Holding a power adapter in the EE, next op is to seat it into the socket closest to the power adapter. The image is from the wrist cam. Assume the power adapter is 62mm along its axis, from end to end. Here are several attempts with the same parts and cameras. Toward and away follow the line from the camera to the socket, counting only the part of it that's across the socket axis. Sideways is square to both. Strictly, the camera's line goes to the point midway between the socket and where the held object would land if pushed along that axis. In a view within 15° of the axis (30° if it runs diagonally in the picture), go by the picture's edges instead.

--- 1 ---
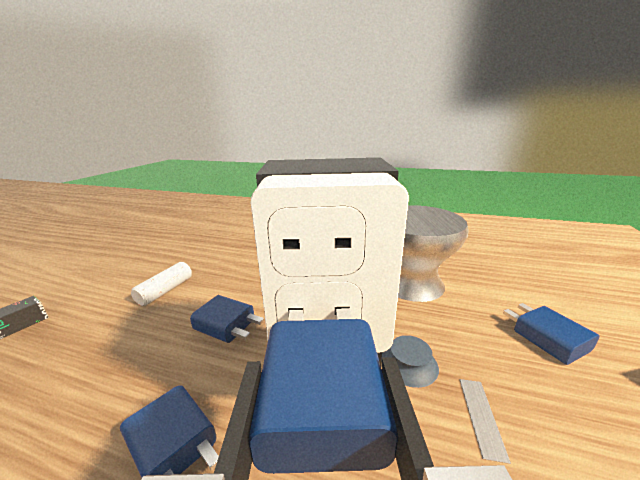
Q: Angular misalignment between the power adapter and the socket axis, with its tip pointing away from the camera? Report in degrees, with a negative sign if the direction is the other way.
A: 0

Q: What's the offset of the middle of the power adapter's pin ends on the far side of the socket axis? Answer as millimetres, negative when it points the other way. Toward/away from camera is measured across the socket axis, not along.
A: 0.0

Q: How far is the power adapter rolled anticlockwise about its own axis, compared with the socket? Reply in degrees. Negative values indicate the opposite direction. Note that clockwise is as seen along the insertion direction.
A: 0

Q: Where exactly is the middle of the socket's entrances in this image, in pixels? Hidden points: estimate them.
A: [319, 311]

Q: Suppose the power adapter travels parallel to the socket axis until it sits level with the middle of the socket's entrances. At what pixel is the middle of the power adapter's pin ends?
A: [319, 311]

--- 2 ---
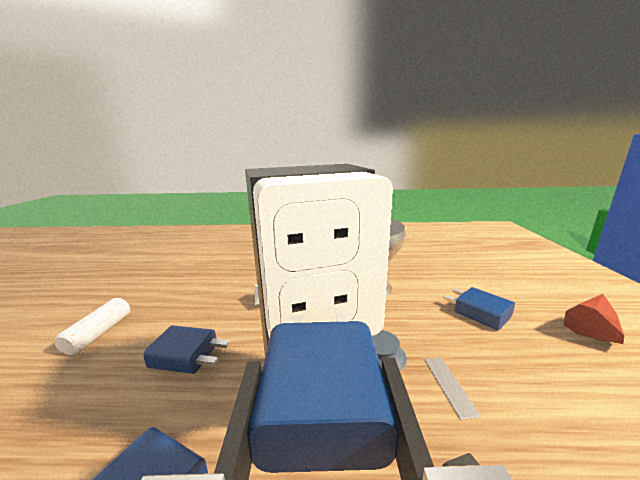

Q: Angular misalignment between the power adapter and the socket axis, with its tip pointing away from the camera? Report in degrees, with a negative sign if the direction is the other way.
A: 7

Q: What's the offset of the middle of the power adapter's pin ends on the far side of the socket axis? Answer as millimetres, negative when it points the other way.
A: 1.4

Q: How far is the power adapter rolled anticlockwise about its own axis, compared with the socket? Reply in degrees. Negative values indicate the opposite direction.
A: 0

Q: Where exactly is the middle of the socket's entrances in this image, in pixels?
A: [320, 303]

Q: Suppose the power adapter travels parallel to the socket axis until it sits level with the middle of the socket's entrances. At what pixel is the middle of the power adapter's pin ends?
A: [315, 308]

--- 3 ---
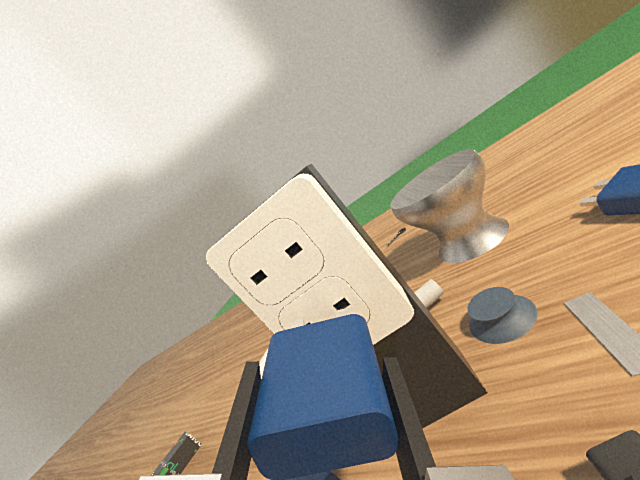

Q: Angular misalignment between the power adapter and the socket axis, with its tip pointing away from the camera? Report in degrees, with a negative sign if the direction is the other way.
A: -3

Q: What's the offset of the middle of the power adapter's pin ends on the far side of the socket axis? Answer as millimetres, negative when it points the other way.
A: -2.0

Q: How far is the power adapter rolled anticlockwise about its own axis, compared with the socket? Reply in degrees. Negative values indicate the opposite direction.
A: -24

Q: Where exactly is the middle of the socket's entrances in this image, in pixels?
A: [323, 317]

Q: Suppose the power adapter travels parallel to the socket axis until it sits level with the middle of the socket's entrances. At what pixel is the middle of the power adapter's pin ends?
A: [320, 313]

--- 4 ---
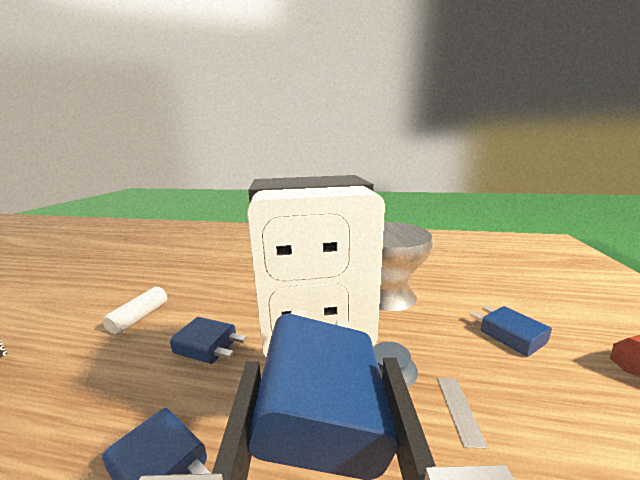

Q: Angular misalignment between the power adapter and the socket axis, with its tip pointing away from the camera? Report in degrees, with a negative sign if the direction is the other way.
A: 1

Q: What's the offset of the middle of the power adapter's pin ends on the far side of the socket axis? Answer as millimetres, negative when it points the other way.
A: -3.7

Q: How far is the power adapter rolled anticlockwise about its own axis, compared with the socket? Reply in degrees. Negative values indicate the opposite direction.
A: -18

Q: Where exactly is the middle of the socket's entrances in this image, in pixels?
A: [309, 313]

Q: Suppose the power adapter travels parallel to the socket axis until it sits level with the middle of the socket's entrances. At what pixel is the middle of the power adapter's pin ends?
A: [317, 305]
